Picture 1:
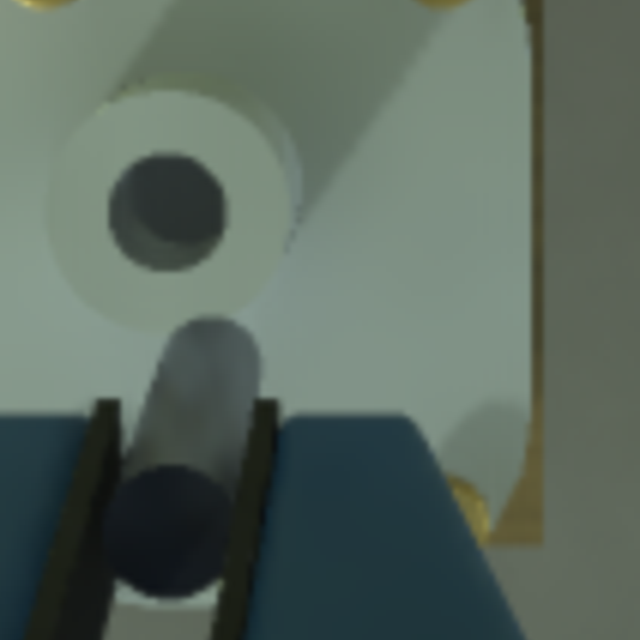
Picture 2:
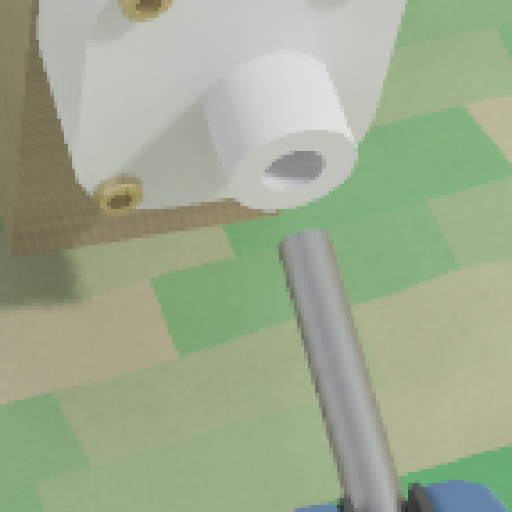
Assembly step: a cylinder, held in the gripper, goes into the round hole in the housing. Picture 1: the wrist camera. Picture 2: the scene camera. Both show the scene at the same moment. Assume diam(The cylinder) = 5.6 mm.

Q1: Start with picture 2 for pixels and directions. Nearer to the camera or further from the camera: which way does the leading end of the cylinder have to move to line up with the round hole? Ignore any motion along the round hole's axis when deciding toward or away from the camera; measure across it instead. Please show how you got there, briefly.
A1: Tip at (304, 243), round hole at (293, 170)
Gap along the axis ≈ 13.3 mm
Pushed straight in, it lands at (267, 140)
Its miss has a component of 37.4 px nearer to the camera
Scale that way ≈ 5.09 px/mm
Offset = 37.4 / 5.09 = 7.3 mm
Final answer: Further
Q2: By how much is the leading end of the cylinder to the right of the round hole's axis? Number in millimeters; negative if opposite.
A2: -1.5
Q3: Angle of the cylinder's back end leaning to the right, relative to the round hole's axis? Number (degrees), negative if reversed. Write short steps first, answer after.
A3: Tip at (304, 243)
20 mm back along its center line: (352, 418)
If it were straight, that would be at (364, 413)
The difference has a component of 12.9 px to the left
At about 10.35 px/mm, that's 12.9 / 10.35 = 1.2 mm
Its back end leans asin(1.2 / 20) = 3° that way, so its tip points to the right
Final answer: -3
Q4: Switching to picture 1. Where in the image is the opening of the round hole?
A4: (167, 212)
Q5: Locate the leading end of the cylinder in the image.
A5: (211, 367)
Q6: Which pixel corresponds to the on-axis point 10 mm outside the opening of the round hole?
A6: (147, 239)
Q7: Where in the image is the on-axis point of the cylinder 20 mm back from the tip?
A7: (194, 436)
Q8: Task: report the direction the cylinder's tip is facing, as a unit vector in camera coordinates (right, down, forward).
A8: [-0.06, 0.02, 1.00]
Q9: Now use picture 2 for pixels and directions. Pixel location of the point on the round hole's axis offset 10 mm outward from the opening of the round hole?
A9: (321, 247)
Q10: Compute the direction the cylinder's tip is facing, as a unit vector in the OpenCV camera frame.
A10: [-0.16, -0.79, 0.59]
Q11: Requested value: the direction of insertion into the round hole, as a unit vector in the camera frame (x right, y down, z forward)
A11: [-0.22, -0.76, 0.61]
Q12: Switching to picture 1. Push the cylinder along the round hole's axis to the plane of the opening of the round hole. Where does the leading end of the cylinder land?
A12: (233, 322)
